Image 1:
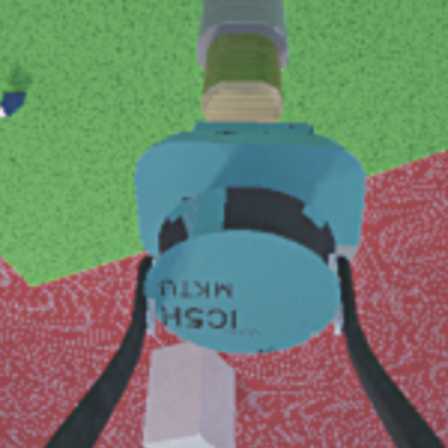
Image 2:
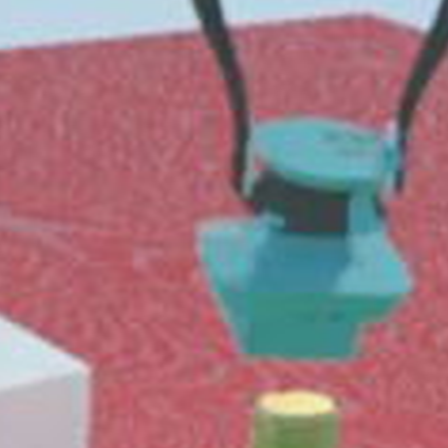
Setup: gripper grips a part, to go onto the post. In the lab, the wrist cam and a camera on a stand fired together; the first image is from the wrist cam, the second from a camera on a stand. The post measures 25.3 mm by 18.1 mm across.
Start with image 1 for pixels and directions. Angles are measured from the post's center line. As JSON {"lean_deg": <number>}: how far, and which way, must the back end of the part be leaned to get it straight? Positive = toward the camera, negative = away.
{"lean_deg": -11}
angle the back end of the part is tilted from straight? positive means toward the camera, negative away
+11°
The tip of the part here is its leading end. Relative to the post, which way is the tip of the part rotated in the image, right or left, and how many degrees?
Right, 3 degrees
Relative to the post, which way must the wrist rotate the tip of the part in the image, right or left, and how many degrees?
Left, 3 degrees
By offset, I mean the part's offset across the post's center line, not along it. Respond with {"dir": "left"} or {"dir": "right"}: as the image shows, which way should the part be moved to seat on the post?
{"dir": "left"}
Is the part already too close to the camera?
No
